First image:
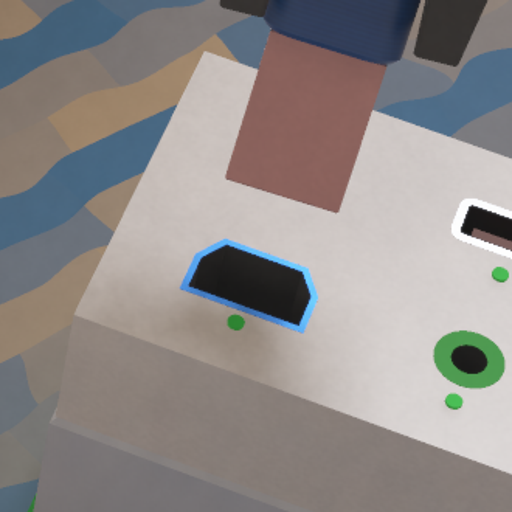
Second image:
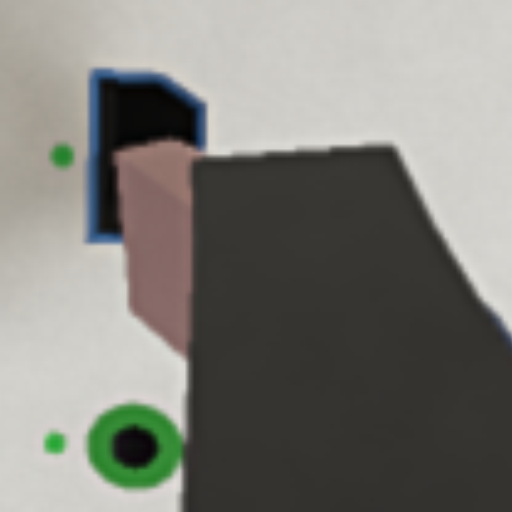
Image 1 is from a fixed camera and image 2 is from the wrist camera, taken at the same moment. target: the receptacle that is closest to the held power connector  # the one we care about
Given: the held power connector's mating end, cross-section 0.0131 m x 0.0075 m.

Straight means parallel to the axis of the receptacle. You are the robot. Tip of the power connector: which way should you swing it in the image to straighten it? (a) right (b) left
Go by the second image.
a
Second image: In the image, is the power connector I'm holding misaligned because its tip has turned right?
No
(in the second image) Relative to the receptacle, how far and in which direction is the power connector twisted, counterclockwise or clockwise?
It's twisted 7° counterclockwise.
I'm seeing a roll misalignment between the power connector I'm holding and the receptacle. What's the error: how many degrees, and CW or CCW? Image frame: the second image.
7° CCW
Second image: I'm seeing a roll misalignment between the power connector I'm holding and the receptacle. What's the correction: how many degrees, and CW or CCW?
7° CW
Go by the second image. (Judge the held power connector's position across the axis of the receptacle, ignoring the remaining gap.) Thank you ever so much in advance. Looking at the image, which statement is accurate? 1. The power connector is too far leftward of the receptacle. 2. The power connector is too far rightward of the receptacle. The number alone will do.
2
